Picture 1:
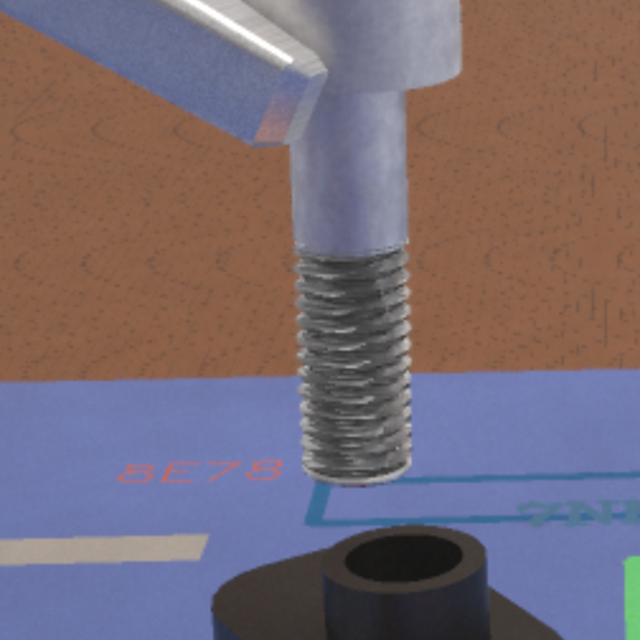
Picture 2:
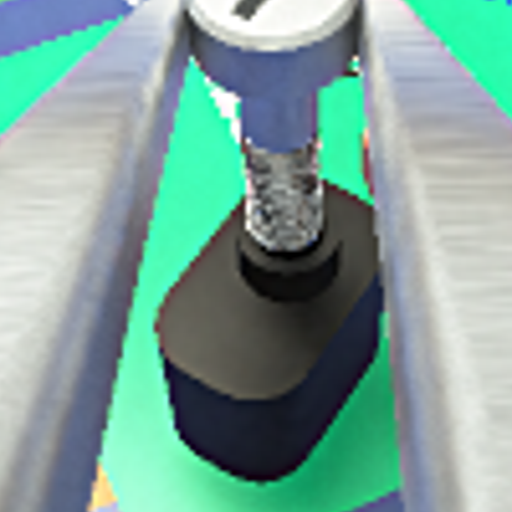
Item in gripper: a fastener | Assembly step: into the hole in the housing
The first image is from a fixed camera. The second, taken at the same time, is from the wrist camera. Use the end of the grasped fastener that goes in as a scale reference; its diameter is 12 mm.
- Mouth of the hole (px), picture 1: (404, 557)
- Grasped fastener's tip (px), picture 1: (357, 468)
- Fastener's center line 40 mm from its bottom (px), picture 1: (347, 99)
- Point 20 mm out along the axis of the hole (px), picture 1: (393, 382)
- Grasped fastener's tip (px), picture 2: (285, 223)
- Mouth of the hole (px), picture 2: (288, 228)
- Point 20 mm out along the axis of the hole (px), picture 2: (286, 157)
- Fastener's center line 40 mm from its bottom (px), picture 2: (275, 52)
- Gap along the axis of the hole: 9.5 mm
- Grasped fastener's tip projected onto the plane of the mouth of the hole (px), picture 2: (286, 254)
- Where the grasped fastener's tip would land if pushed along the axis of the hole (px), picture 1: (362, 549)
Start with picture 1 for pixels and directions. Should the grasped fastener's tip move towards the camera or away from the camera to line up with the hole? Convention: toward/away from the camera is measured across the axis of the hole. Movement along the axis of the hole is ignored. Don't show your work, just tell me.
Towards
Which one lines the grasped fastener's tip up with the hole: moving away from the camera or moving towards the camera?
Towards
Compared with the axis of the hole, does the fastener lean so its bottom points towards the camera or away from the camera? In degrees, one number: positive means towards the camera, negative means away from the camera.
0
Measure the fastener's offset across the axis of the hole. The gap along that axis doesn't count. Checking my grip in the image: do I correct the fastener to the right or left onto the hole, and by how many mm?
Right, 4.3 mm
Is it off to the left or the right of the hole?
left
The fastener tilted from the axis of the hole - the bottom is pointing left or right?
Left
